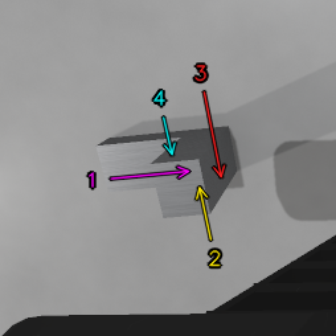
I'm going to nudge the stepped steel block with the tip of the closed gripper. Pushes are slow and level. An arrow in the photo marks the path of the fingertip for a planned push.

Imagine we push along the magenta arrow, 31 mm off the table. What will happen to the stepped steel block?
It slides along with almost no turn.
